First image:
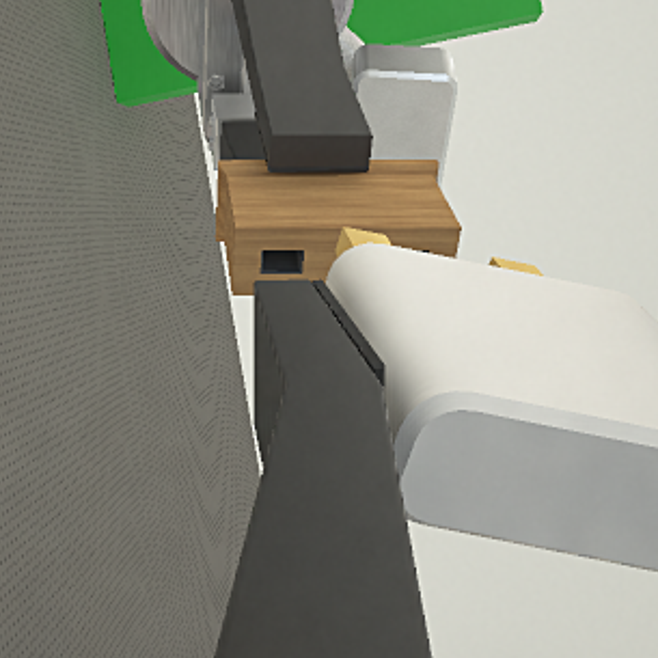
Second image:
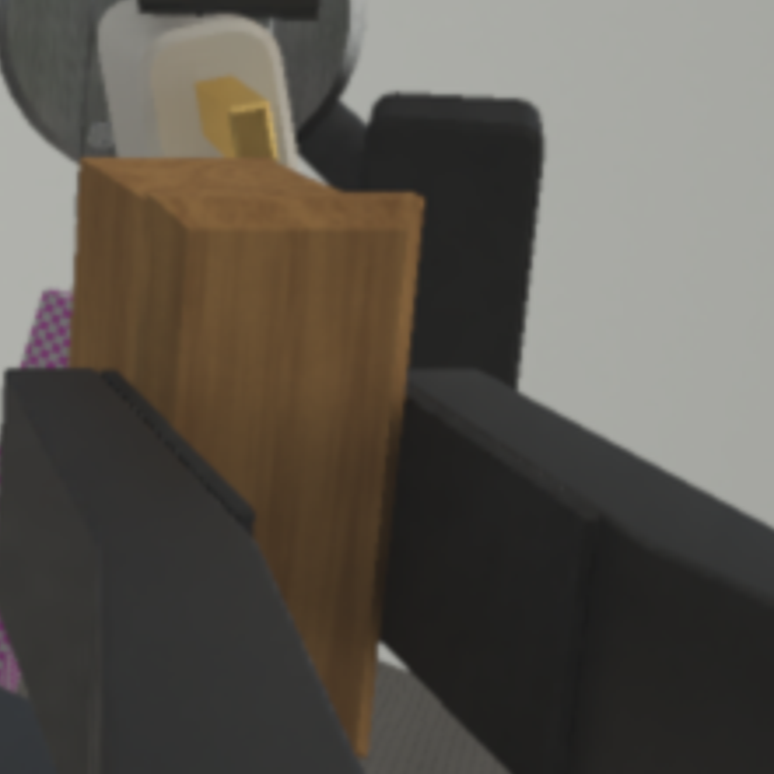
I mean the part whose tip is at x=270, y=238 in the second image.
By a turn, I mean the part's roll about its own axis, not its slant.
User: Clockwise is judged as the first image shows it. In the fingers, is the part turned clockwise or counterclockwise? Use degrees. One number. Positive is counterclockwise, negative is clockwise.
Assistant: -13.3
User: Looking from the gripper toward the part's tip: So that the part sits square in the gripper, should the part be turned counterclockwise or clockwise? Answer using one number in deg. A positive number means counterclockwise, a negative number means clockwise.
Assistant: 13.3
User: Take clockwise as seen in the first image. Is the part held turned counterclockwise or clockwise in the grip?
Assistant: clockwise
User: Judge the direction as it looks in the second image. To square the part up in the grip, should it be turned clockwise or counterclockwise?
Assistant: clockwise
